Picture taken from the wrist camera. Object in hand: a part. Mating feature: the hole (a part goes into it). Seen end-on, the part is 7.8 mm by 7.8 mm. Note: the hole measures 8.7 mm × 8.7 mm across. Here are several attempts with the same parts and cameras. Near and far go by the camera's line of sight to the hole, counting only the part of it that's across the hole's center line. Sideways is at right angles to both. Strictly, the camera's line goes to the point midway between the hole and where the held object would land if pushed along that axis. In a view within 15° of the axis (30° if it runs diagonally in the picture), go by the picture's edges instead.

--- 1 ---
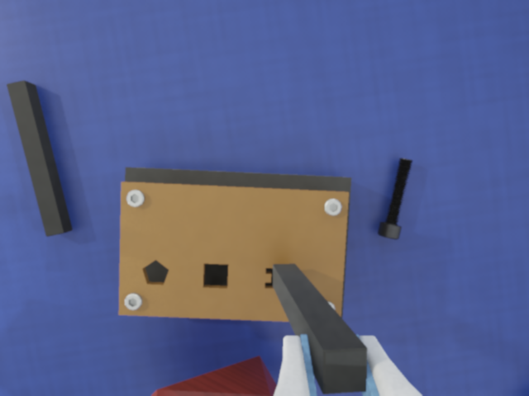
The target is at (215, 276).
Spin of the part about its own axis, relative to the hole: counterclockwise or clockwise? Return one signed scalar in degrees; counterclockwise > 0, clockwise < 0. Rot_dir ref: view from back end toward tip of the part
3
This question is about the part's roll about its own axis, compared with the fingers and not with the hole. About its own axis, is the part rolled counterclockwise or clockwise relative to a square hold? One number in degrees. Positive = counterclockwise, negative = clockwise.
0
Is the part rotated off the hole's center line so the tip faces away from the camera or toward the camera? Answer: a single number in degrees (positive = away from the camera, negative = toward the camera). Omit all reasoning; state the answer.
2
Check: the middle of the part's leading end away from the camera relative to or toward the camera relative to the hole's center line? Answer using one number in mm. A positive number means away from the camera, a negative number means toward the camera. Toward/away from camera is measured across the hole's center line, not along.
-4.1
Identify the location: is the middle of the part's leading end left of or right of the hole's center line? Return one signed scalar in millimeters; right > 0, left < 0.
23.7

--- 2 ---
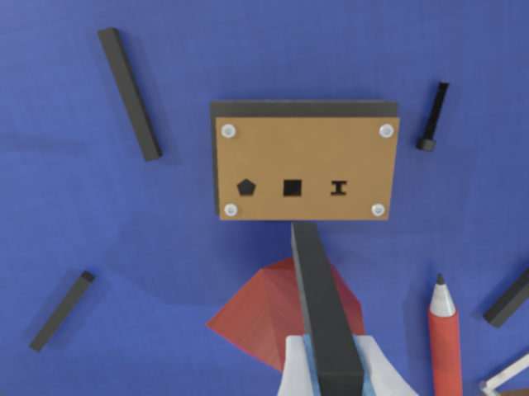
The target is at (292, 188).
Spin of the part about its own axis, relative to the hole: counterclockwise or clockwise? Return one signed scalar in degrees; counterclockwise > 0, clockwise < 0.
0
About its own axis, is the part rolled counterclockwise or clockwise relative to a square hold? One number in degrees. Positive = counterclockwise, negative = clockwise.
0
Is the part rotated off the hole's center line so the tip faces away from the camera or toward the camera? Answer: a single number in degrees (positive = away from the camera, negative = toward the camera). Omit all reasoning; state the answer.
0
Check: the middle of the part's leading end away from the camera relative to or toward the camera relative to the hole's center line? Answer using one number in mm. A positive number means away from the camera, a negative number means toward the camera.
0.0
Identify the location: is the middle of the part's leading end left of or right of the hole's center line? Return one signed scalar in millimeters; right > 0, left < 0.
0.0

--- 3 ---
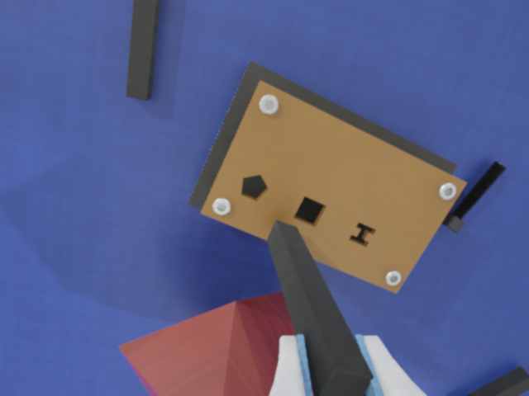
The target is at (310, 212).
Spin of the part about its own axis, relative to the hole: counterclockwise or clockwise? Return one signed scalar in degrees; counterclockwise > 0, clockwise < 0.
3
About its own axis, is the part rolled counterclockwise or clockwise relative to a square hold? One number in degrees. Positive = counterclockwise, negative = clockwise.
-23
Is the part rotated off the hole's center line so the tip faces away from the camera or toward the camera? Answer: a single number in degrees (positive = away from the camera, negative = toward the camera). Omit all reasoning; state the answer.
-3
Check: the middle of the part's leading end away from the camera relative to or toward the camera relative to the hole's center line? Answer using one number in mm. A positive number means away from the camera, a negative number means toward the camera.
1.1
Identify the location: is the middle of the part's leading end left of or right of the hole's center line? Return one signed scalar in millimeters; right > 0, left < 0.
-11.7

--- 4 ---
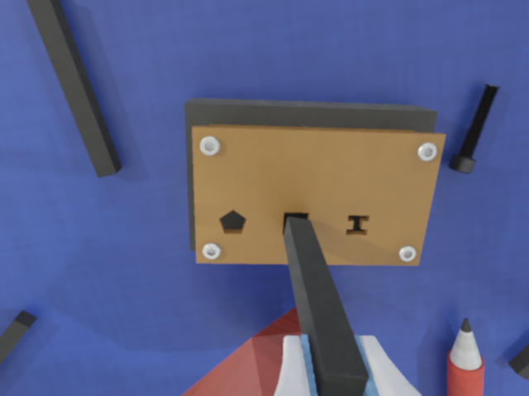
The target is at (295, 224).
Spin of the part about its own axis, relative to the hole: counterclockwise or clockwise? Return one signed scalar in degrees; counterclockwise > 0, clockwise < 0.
-8
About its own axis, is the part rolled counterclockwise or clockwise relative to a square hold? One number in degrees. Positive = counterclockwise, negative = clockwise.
-10
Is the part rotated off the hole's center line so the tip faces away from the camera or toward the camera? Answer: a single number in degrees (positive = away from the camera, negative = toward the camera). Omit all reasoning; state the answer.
0
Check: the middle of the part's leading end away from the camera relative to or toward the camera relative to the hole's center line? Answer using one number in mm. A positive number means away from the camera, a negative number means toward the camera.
0.4
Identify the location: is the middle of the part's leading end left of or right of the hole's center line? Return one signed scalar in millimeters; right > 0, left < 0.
-0.1
